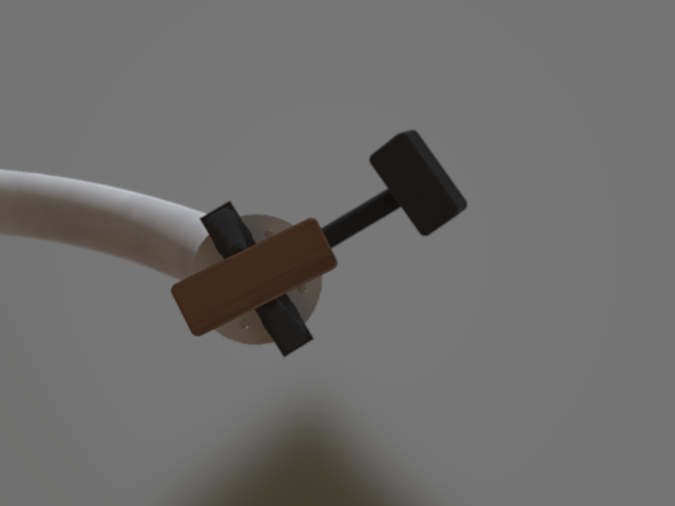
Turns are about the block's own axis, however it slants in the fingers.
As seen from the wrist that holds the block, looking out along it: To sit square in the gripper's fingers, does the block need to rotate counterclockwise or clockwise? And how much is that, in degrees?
Clockwise, 4.7°
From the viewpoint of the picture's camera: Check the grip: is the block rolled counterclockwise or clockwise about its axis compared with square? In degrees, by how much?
Clockwise, 4.7°
